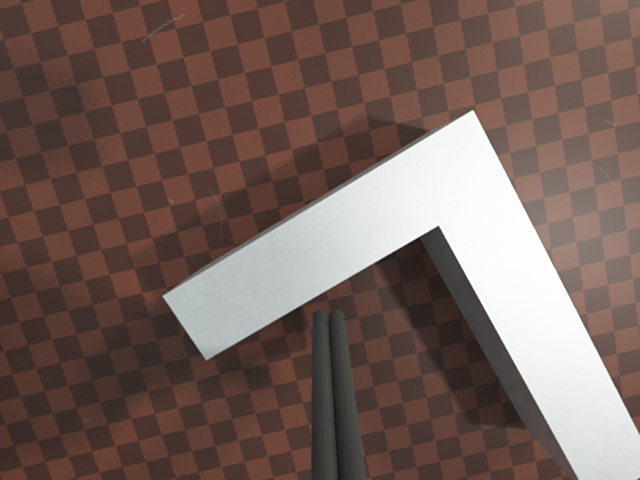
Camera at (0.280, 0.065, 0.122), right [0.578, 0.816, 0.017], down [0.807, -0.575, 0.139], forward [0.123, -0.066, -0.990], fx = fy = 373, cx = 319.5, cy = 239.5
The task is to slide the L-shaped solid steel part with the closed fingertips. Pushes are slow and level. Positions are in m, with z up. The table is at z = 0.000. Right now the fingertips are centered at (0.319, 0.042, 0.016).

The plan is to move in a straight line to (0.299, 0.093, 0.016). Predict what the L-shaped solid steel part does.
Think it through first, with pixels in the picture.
The push goes from (327, 341) to (435, 187).
In the picture, it goes mostly up.
The center of mass is at (429, 283).
The push's line passes left of the center of mass.
Pushing up, left of the center of mass, turns it clockwise.
Answer: It slides, and turns clockwise by about 20° (seen from above).
